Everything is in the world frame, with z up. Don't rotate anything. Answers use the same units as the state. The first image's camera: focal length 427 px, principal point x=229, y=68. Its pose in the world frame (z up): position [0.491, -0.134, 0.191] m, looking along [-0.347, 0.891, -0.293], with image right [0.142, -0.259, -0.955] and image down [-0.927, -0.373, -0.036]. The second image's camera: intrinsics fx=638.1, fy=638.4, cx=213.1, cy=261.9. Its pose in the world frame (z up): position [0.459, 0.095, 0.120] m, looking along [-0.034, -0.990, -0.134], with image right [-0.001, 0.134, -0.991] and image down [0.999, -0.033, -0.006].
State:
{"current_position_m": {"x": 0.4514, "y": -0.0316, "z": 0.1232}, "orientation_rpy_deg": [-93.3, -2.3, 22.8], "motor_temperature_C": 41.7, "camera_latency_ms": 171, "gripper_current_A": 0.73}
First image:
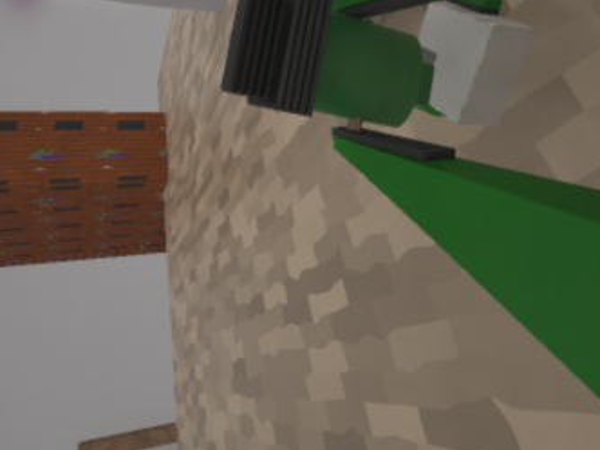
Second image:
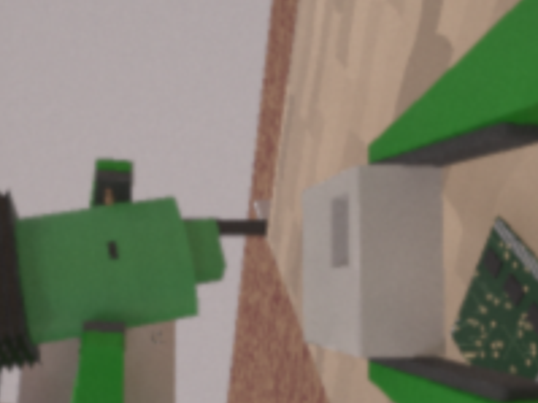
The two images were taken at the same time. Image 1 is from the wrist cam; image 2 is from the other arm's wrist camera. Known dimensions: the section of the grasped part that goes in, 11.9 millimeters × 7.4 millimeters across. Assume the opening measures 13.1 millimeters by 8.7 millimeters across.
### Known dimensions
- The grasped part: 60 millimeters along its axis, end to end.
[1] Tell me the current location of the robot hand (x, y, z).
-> {"x": 0.4514, "y": -0.0316, "z": 0.1232}
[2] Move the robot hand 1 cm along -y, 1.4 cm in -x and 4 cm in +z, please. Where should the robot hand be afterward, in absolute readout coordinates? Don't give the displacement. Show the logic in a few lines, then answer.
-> Now at {"x": 0.4514, "y": -0.0316, "z": 0.1232}
Move by {"x": -0.0140, "y": -0.0100, "z": 0.0400}
x: 0.4514 - 0.0140 = 0.4374
y: -0.0316 - 0.0100 = -0.0416
z: 0.1232 + 0.0400 = 0.1632
Answer: {"x": 0.4374, "y": -0.0416, "z": 0.1632}
